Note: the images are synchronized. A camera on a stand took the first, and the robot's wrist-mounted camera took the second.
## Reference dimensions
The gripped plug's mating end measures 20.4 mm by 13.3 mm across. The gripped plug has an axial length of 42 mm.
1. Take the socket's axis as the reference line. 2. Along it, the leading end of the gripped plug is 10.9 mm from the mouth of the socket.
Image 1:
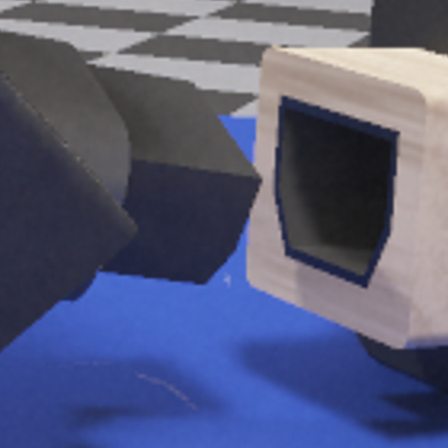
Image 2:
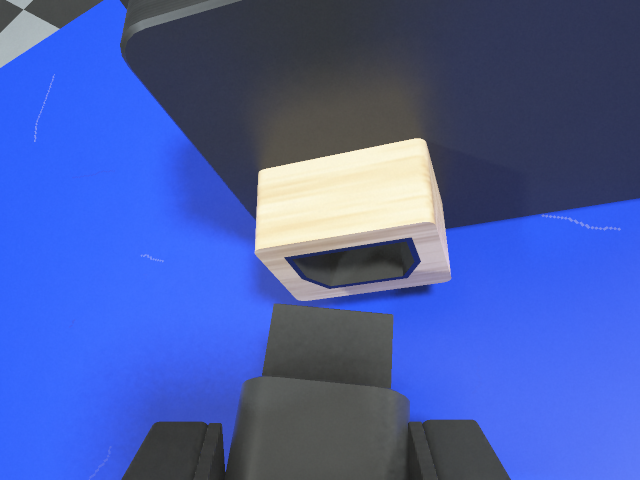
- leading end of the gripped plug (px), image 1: (206, 189)
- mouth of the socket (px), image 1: (331, 192)
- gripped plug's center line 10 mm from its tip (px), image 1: (110, 175)
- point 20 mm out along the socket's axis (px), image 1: (144, 198)
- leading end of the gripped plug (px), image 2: (332, 326)
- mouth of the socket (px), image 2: (357, 266)
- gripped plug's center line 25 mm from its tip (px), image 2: (318, 469)
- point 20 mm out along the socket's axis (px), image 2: (362, 372)
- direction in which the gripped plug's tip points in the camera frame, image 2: [0.10, -0.82, 0.56]
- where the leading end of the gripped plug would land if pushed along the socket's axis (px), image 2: (331, 271)
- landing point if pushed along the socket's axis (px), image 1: (305, 186)

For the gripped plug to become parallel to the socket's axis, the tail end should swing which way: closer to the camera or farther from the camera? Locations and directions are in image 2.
farther

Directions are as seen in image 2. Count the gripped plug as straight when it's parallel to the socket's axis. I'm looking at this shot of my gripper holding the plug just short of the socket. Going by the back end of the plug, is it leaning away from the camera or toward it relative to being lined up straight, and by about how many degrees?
Toward the camera, 8°

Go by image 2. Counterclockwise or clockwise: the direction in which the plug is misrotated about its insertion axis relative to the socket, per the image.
clockwise

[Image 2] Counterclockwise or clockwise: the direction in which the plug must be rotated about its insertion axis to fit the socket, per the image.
counterclockwise

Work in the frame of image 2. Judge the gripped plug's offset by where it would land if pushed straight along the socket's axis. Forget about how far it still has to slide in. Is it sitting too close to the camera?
No

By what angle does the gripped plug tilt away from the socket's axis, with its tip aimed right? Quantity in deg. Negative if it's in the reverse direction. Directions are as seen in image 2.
6

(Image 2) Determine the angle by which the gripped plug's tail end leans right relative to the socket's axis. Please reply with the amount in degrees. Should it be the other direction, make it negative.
-6

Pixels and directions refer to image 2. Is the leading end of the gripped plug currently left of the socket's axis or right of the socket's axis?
left

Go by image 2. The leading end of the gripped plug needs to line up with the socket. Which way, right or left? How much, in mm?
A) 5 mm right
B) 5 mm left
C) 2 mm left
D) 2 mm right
A

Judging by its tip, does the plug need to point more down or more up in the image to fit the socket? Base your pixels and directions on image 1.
up

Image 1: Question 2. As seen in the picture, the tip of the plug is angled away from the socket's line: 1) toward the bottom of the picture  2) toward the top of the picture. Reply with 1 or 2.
1
